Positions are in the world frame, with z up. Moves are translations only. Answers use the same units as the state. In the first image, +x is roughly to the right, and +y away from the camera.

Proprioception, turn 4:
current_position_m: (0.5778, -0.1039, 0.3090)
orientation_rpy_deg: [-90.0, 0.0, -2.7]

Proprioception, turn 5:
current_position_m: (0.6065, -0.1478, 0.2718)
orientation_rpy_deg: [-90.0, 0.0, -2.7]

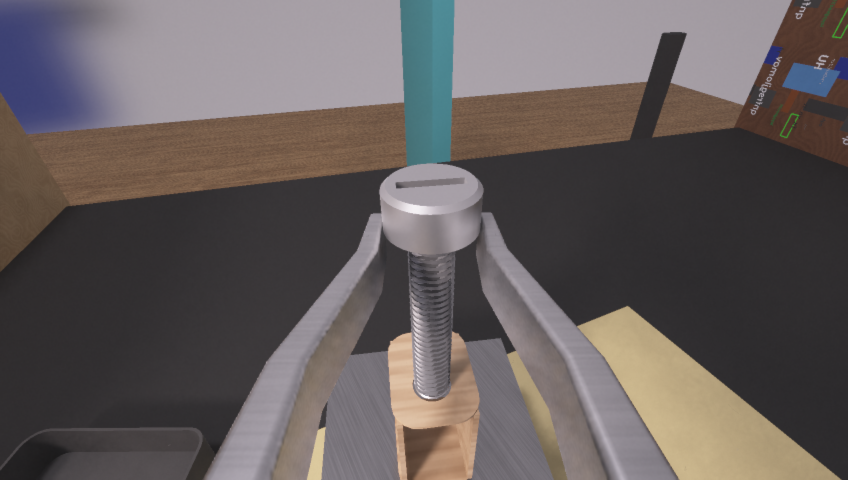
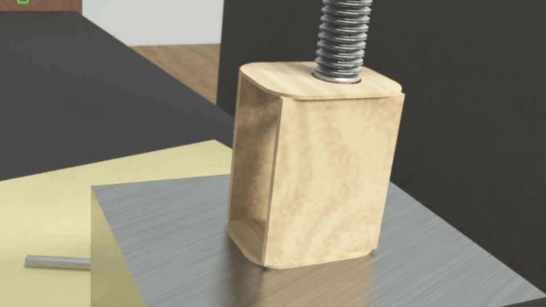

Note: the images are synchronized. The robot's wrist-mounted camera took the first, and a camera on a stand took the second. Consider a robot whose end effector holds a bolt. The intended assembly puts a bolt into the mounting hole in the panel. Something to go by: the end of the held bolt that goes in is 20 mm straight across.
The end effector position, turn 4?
(0.5778, -0.1039, 0.3090)
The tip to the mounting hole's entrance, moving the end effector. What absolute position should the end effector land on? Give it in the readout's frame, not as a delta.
(0.6065, -0.1477, 0.2716)
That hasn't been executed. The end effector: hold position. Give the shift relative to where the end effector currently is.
(0.0000, 0.0000, 0.0000)
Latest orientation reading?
[-90.0, 0.0, -2.7]
